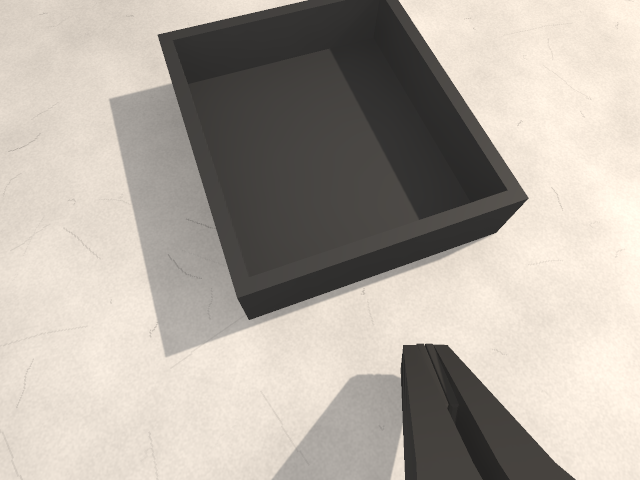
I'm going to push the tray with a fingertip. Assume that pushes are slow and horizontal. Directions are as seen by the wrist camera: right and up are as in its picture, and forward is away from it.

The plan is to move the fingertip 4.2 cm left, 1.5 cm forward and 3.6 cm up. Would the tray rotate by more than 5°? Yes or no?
Yes

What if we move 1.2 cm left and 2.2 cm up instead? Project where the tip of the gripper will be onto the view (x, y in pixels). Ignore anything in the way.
(373, 267)

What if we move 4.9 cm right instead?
(619, 354)

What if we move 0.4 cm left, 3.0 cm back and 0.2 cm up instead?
(440, 390)
